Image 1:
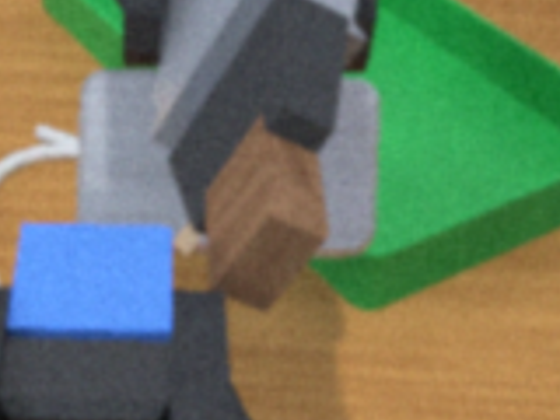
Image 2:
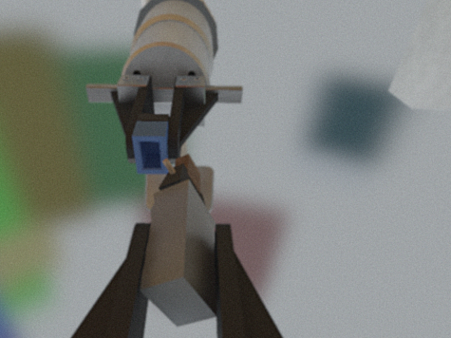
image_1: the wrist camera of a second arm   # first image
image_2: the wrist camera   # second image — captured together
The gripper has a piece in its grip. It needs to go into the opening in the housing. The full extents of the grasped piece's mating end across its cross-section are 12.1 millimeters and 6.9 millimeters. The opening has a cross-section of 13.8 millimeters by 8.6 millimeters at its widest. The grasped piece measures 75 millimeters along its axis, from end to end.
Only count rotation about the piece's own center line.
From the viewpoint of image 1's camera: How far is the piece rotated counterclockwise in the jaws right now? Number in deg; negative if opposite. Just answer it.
-26
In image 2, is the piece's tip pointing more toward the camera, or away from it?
away
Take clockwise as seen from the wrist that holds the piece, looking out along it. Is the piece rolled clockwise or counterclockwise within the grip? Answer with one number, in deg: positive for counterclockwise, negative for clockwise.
26
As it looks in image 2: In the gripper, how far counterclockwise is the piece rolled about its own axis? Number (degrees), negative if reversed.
26
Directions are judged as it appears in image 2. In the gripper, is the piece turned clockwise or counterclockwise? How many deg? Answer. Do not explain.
26° counterclockwise
